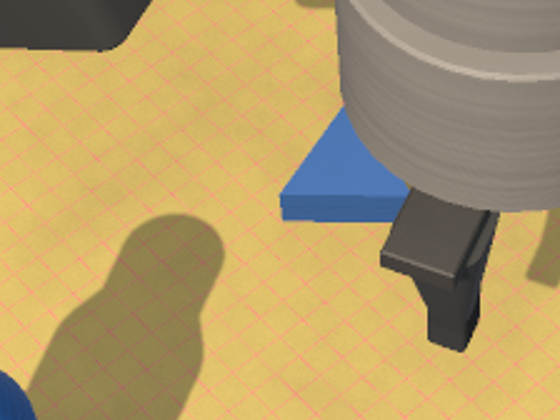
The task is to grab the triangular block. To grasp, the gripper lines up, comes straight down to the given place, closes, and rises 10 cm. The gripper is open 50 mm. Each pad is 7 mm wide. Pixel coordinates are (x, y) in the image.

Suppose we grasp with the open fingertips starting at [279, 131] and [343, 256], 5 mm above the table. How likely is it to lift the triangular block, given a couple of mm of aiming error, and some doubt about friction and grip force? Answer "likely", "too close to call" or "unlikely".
too close to call
